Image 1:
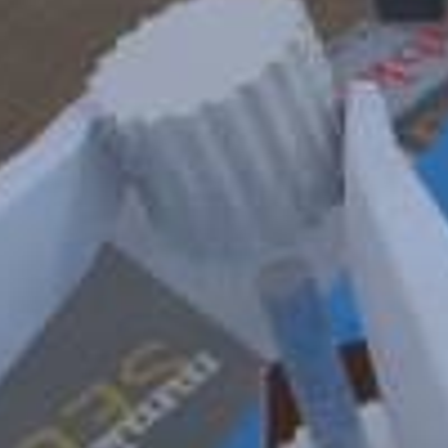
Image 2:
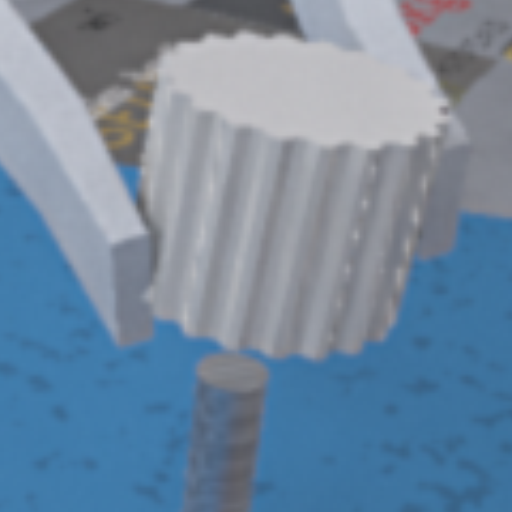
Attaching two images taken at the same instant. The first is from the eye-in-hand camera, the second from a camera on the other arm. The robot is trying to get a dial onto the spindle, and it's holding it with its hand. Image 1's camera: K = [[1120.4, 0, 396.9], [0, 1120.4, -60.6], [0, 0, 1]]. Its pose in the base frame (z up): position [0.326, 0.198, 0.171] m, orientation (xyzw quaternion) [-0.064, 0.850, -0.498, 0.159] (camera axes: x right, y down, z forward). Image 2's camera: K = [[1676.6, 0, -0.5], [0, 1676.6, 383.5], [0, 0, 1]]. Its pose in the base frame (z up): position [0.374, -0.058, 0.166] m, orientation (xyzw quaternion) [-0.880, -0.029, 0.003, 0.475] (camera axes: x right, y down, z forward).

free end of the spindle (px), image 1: (283, 276)
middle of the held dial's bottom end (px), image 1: (259, 183)
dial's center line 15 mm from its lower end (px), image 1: (218, 95)
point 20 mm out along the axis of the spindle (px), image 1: (243, 161)
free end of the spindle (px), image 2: (232, 371)
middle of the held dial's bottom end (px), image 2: (259, 288)
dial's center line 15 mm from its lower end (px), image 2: (288, 157)
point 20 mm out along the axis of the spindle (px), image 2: (251, 210)
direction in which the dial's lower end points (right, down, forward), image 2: [-0.11, 0.84, 0.53]
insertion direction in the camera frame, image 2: [-0.02, 0.84, 0.55]
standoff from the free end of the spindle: 12.9 mm
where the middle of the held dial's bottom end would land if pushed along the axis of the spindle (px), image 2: (246, 390)
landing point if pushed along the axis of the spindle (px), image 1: (284, 255)
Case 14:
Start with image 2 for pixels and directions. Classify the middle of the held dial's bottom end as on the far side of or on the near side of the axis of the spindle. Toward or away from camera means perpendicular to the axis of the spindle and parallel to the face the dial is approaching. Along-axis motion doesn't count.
near side
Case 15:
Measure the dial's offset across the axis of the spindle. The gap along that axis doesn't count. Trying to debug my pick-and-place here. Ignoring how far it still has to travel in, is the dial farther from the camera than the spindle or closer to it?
Closer
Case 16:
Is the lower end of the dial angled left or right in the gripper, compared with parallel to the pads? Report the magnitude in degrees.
17° left
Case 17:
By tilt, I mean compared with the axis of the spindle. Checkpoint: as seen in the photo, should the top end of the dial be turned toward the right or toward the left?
left
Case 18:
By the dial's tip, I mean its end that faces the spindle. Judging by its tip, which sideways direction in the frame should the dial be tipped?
Right
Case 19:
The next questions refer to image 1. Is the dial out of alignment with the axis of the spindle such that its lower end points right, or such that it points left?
right
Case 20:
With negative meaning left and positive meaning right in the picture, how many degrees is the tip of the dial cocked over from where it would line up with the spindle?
5°
